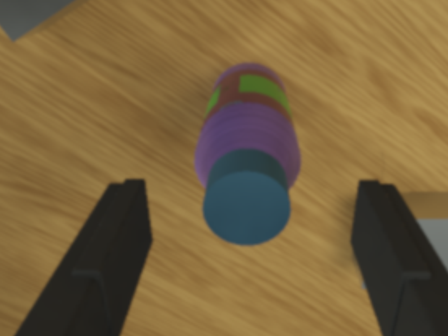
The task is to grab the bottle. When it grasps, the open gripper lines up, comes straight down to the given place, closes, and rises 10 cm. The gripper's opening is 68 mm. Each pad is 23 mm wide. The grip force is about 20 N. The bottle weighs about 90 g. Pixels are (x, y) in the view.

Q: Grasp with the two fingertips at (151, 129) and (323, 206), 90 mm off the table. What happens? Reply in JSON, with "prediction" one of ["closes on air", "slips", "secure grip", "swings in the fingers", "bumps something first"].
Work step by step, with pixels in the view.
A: Way in: clear.
The fingers overlap it by 20 mm from their tips.
Width at the pads: 29 mm
Once gripped, the pads press on it about 15° from head-on.
Weight: about 90 g
Center of mass: (248, 134), 2 mm horizontally from the middle of where it's gripped
The pads can hold that.
Answer: {"prediction": "secure grip"}
